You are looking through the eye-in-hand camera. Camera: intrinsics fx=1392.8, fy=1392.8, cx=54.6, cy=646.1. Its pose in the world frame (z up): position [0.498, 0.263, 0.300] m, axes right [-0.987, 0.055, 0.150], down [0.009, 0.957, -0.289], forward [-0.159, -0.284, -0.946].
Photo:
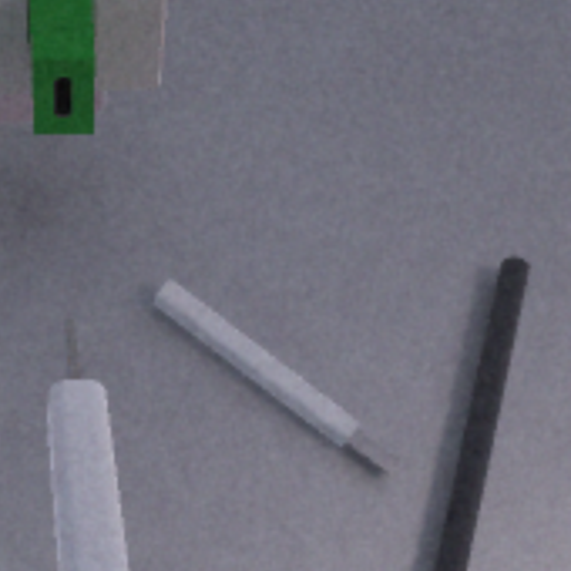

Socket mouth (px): (63, 97)
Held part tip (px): (69, 337)
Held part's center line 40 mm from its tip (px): (92, 560)
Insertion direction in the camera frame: [-0.02, -0.87, 0.50]
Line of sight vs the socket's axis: 39°
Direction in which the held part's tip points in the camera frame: [-0.05, -0.69, 0.72]
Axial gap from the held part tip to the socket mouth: 38.8 mm
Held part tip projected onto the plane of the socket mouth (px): (60, 110)
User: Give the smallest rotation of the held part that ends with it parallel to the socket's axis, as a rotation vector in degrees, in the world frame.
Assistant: [-16, 1, 1]
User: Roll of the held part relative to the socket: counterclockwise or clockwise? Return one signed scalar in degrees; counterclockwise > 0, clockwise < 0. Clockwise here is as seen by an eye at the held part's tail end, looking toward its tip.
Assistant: -2
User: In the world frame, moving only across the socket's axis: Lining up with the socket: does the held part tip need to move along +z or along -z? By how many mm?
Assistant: +z, 1.9 mm
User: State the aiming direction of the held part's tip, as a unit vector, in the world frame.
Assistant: [-0.08, -0.87, -0.49]
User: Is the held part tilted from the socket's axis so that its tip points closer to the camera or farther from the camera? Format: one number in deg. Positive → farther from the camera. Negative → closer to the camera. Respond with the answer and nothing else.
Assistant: 16
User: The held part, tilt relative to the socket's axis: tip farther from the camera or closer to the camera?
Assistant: Farther
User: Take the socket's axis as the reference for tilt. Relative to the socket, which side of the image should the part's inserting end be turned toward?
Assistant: Right
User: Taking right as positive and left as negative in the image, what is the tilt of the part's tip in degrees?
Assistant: -2°
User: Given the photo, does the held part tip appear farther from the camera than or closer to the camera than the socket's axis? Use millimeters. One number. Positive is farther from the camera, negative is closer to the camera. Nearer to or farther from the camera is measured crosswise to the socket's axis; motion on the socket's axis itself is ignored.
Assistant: 1.9
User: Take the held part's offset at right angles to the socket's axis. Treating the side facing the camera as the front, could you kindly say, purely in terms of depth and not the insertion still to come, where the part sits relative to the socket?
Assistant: Behind it
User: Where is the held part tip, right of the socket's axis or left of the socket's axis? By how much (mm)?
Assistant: Left, 0.5 mm
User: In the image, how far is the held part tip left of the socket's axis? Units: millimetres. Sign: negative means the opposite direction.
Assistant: 0.5
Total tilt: 17°
